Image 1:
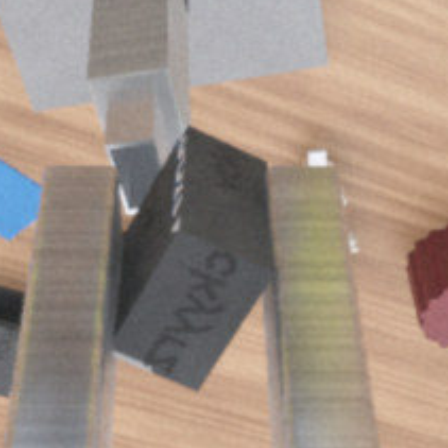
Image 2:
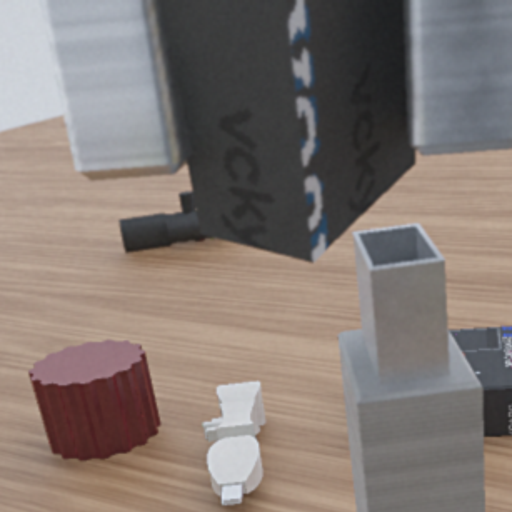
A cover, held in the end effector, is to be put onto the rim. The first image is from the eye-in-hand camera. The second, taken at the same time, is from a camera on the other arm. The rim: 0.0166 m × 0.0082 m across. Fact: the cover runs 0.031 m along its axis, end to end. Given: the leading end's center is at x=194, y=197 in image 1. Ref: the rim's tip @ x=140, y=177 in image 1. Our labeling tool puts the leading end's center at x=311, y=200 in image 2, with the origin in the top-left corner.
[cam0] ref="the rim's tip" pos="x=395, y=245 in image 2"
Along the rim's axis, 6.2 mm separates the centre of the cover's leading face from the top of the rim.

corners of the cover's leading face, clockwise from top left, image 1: x=186, y=123, x=267, y=160, x=202, y=267, x=124, y=232
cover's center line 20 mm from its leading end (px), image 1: x=191, y=267
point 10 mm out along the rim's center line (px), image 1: x=139, y=221
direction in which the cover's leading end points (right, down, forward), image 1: [0.03, -0.42, 0.91]
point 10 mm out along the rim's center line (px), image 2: x=389, y=154
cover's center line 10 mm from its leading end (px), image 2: x=303, y=112
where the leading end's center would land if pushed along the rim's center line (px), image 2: x=318, y=254
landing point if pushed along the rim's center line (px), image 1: x=193, y=170
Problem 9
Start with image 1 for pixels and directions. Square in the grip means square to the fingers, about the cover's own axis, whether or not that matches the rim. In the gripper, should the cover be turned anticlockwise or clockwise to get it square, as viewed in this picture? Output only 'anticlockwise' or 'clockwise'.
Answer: anticlockwise
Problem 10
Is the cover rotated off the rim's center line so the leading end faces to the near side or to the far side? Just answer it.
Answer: far side
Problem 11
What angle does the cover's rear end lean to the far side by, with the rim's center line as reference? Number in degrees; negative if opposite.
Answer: -15
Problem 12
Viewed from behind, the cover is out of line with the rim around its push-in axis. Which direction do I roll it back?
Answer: Counterclockwise
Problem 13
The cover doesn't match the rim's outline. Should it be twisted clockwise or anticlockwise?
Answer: anticlockwise
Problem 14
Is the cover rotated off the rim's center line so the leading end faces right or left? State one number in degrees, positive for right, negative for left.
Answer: 3
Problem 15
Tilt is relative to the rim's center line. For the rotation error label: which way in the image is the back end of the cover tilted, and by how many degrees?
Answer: Left, 3°
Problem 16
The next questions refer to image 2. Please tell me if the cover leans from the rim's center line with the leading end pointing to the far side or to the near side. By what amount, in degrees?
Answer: 16° to the far side
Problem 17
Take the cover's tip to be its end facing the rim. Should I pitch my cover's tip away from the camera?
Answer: No.
